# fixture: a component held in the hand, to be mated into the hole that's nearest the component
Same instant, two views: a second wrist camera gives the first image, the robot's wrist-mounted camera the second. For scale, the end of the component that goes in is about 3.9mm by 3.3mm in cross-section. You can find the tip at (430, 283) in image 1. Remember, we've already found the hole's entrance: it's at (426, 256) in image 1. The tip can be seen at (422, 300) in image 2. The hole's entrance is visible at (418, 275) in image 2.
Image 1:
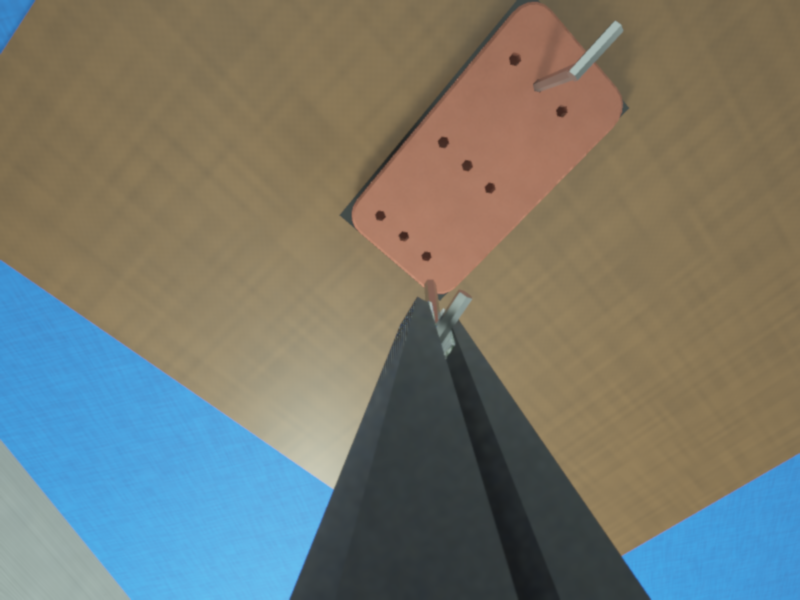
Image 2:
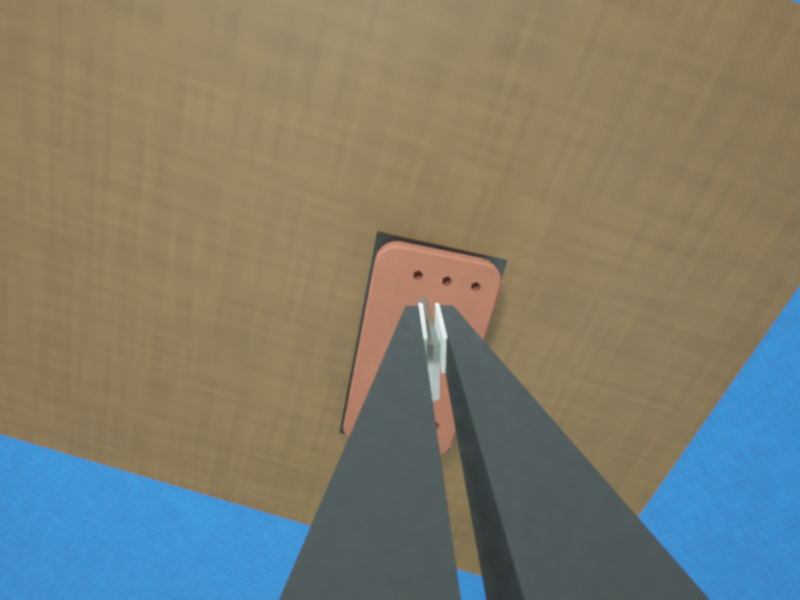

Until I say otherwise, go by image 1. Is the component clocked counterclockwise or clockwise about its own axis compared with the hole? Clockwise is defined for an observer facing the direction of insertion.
Counterclockwise
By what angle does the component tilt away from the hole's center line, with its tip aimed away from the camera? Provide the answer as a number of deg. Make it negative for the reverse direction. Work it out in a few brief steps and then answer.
If it were straight, the component would be seen about 19° from end-on
It's seen about 20° from end-on
Its tail end leans 20 - 19 = 1° farther from the camera, so its tip points closer to the camera
So: -1
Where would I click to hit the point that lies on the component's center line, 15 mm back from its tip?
(431, 301)
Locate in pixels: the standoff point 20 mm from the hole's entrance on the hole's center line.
(430, 271)
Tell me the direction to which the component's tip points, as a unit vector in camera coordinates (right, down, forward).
[0.03, -0.39, 0.92]
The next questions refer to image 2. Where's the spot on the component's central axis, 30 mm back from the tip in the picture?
(430, 336)
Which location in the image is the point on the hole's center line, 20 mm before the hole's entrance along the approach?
(420, 292)
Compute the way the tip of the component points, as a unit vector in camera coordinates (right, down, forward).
[-0.01, -0.32, 0.95]
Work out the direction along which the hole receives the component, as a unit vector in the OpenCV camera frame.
[0.00, -0.36, 0.93]
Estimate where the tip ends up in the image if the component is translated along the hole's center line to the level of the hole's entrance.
(418, 272)
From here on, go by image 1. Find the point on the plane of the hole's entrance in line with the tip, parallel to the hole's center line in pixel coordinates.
(424, 258)
